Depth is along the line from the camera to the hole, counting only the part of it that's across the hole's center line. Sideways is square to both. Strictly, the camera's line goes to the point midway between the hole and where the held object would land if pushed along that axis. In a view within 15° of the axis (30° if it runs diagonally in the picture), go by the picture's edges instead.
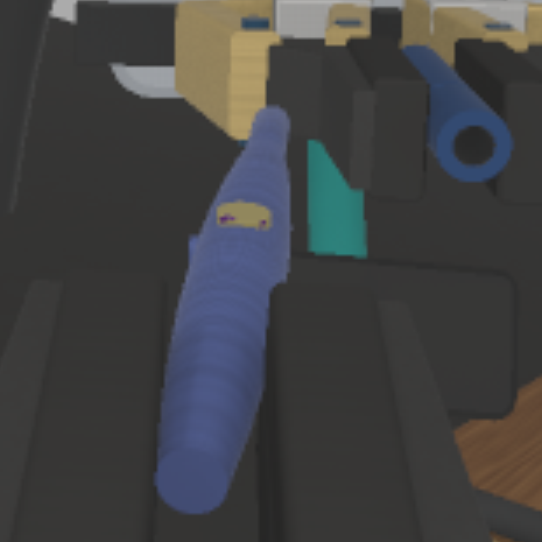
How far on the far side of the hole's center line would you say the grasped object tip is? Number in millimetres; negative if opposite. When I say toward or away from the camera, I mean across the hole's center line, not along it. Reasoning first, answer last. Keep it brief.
Tip at [271, 123], hole at [474, 146]
Gap along the axis ≈ 0.6 mm
Pushed straight in, it lands at [271, 122]
Its miss has a component of 111.5 px nearer to the camera
Scale that way ≈ 7.42 px/mm
Offset = 111.5 / 7.42 = 15.0 mm
So: -15.0
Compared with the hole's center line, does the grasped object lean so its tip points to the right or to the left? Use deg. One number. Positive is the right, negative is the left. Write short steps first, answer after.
Tip at [271, 123]
50 mm back along its center line: [237, 278]
If it were straight, that would be at [302, 265]
The difference has a component of 63.8 px to the left
At about 11.09 px/mm, that's 63.8 / 11.09 = 5.8 mm
Its rear end leans asin(5.8 / 50) = 7° that way, so its tip points to the right
So: 7
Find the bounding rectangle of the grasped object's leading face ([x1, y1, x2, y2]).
[253, 105, 290, 140]
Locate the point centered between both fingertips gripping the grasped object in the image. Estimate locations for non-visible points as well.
[213, 366]
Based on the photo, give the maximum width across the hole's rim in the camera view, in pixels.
41 px
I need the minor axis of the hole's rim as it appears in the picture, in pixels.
39 px
